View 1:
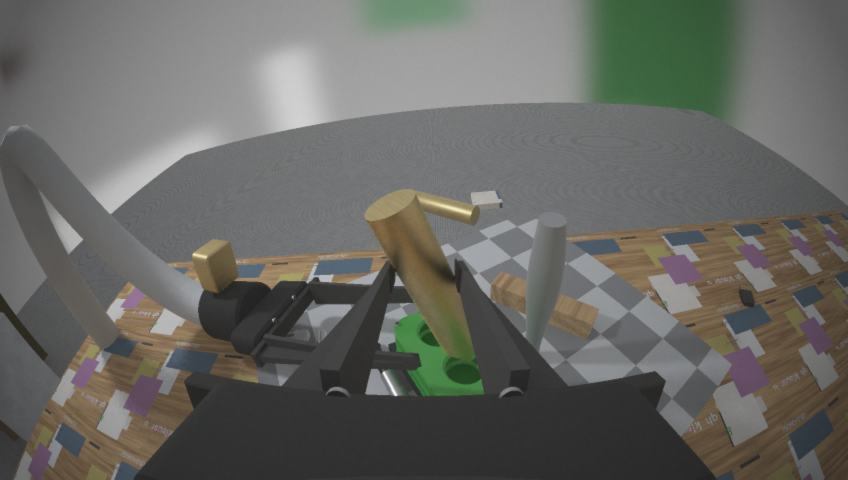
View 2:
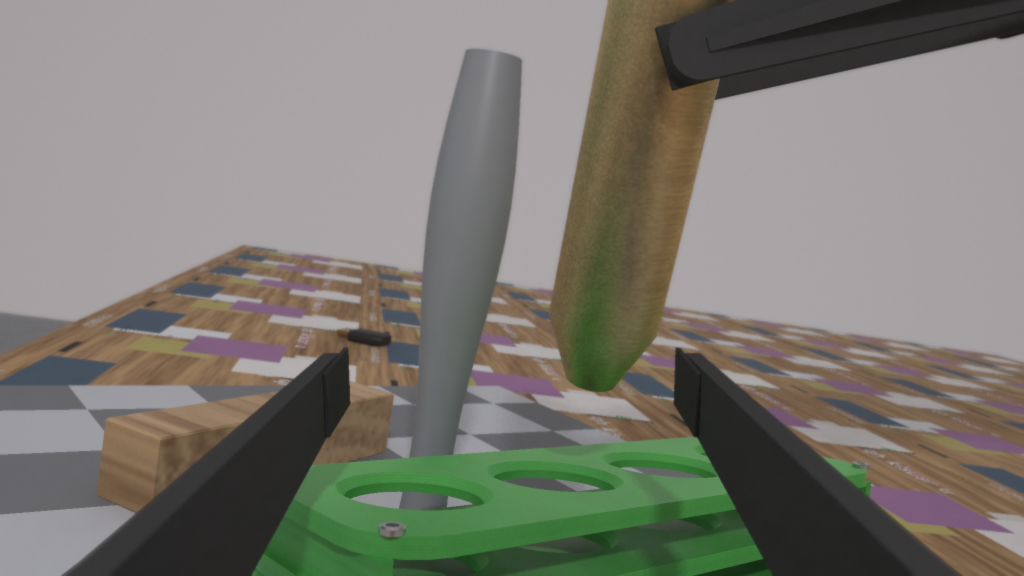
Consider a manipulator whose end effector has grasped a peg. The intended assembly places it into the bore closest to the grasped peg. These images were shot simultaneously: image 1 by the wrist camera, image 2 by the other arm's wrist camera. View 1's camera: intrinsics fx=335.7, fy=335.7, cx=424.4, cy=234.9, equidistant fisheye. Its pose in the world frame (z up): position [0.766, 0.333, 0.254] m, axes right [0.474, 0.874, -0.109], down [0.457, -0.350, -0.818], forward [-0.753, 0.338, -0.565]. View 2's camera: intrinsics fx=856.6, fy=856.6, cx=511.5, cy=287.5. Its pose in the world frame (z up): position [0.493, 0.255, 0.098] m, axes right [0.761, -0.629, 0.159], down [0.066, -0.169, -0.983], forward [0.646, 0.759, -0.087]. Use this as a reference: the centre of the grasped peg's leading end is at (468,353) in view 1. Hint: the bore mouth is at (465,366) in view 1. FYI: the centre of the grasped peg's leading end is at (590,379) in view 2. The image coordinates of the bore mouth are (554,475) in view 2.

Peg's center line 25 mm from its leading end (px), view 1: (456,331)
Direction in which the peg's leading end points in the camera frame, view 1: [0.39, 0.79, 0.48]
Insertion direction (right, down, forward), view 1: [0.00, 0.85, 0.52]
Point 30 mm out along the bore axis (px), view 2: (563,357)
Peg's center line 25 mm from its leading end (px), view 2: (610,289)
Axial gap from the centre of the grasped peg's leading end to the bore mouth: 25.1 mm
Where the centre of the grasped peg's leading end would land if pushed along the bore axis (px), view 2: (582,476)
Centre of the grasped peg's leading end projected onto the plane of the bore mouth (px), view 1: (465,374)
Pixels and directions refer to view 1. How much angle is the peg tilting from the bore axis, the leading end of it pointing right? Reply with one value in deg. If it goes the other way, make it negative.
+22
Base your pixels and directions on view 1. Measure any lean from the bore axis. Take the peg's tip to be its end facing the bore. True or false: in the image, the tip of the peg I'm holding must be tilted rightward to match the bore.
False
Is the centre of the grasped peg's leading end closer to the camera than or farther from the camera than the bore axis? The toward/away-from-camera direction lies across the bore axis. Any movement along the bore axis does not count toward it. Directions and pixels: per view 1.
Closer
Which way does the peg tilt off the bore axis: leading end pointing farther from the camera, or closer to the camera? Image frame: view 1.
Farther
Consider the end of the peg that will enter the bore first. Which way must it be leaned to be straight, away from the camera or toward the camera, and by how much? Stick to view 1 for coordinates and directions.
Toward the camera, 5°
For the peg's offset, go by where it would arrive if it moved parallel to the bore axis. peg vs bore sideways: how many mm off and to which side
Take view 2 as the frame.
7.2 mm, right
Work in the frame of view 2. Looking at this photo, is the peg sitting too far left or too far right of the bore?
It's sitting too far right.
